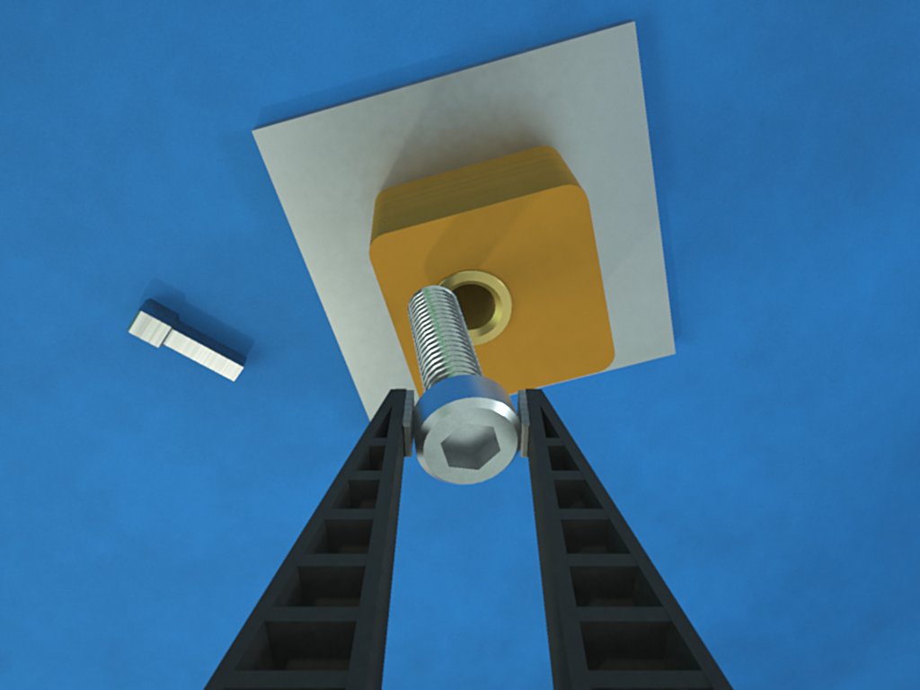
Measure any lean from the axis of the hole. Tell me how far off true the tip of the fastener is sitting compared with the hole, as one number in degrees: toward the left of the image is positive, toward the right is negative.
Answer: 5°
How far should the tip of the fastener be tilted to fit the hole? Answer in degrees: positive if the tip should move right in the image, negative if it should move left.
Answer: +5°
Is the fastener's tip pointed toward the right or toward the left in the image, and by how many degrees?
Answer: Toward the left, 5°
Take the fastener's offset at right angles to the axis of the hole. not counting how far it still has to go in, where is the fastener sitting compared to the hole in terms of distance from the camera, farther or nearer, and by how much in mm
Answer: nearer, 6.8 mm
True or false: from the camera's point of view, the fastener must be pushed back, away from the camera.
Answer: True
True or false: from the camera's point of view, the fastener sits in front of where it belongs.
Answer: True
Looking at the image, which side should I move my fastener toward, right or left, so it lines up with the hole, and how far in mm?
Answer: Right, 11.7 mm
